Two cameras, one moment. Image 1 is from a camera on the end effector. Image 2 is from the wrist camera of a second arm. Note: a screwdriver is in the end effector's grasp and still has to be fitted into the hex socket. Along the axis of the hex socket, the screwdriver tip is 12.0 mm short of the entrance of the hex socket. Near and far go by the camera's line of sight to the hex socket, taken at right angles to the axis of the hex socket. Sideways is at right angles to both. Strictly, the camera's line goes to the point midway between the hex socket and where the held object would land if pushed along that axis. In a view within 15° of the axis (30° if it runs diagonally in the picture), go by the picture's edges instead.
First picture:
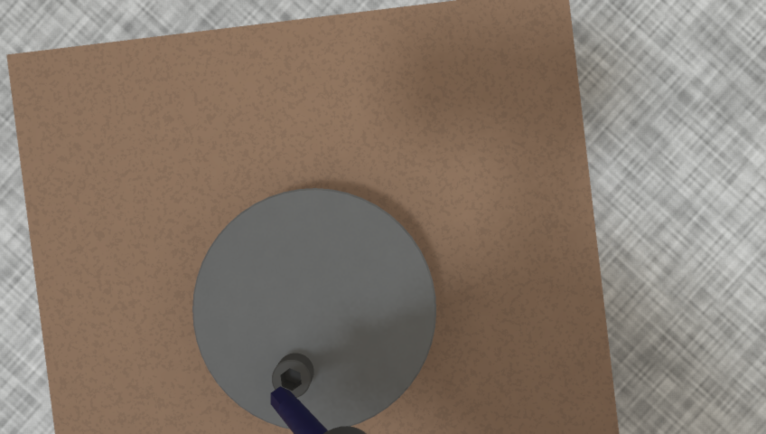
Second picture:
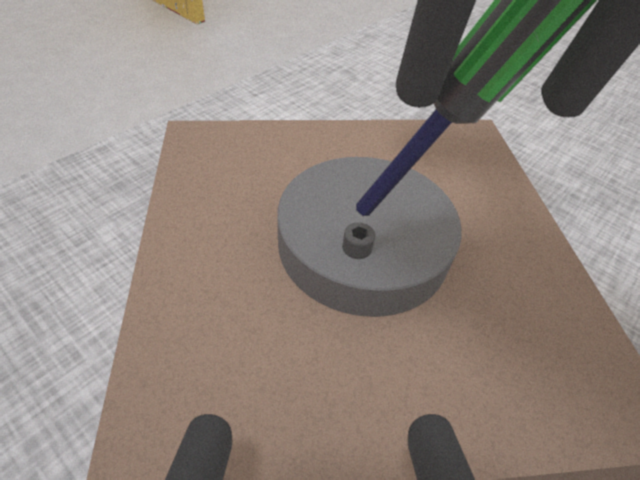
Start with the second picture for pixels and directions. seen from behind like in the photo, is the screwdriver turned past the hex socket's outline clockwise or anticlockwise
clockwise
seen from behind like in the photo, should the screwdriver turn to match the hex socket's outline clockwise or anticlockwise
anticlockwise
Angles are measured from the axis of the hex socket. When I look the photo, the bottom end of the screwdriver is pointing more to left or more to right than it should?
left
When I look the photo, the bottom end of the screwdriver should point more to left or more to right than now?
right
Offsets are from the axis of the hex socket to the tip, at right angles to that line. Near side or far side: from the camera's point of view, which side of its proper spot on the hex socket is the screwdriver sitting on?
Near side
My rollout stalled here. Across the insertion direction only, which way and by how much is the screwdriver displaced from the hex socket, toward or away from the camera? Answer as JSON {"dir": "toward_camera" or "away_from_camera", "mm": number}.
{"dir": "toward_camera", "mm": 1}
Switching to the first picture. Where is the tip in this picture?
(279,396)
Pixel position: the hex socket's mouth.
(291,379)
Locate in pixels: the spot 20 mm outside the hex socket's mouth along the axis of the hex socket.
(277,403)
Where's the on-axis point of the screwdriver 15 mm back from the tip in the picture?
(295,415)
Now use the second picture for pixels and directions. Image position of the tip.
(362,210)
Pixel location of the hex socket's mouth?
(360,232)
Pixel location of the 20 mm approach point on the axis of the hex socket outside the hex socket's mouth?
(368,190)
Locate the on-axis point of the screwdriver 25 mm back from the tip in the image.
(408,157)
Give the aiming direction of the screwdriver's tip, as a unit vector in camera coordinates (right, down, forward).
[-0.47, 0.58, 0.67]
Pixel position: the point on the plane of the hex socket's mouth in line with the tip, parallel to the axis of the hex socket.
(357,234)
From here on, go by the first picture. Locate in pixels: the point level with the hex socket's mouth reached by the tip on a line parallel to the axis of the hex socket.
(287,383)
